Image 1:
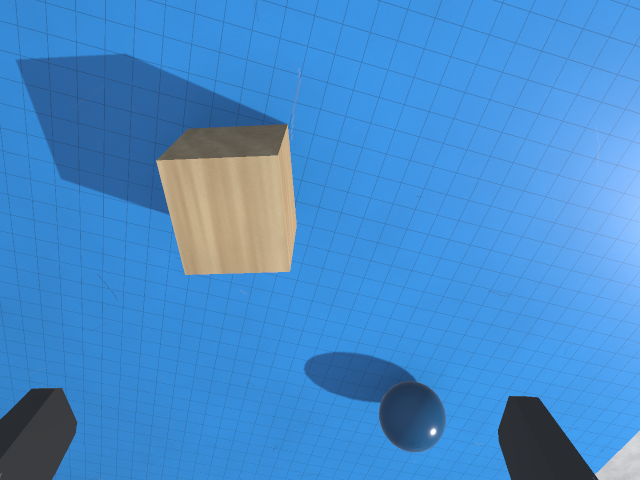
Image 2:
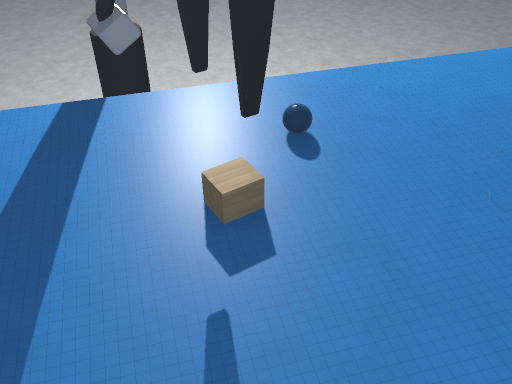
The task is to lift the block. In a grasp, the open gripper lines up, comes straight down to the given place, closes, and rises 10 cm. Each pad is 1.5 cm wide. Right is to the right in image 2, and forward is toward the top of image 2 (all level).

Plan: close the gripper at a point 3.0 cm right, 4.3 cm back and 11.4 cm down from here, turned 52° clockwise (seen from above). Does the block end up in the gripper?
No.
